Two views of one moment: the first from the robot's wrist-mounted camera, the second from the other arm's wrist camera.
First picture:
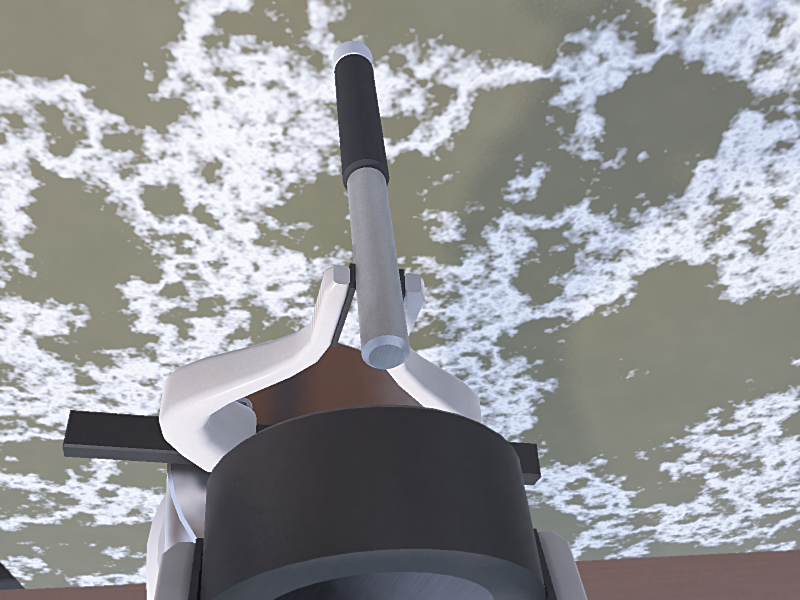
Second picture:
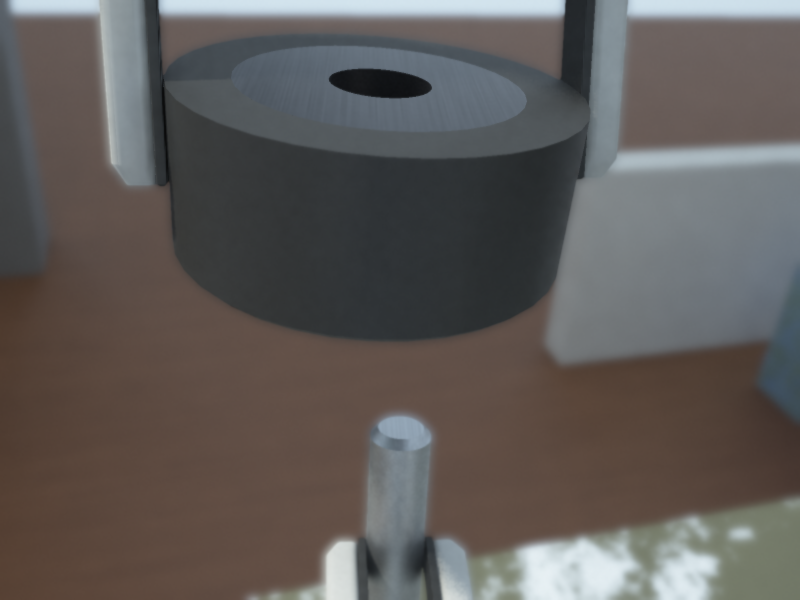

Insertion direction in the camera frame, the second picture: [-0.05, 0.93, 0.37]
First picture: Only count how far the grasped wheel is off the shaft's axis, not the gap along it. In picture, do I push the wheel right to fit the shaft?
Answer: Yes
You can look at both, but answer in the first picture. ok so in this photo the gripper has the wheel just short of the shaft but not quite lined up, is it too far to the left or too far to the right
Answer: too far to the left
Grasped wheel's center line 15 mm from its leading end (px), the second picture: (379, 101)
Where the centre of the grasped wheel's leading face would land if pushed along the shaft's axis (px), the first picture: (355, 356)
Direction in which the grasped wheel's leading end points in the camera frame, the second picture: [-0.09, 0.86, 0.50]
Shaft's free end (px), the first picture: (386, 357)
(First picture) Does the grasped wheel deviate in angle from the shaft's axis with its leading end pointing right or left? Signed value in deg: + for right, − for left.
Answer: 1
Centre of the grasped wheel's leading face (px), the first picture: (365, 483)
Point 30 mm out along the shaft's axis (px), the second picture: (415, 169)
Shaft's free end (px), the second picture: (401, 427)
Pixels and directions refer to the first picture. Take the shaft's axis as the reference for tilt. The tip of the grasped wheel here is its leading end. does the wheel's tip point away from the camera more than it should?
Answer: no
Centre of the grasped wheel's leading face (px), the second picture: (368, 243)
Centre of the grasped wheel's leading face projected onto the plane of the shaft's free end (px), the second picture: (361, 428)
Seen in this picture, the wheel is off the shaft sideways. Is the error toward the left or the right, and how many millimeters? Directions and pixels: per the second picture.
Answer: Toward the left, 4.5 mm
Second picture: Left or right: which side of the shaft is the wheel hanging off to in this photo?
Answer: left
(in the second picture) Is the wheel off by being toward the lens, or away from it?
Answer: Toward the lens, 0.8 mm.
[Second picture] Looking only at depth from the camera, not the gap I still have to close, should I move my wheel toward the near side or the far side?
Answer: Toward the far side.
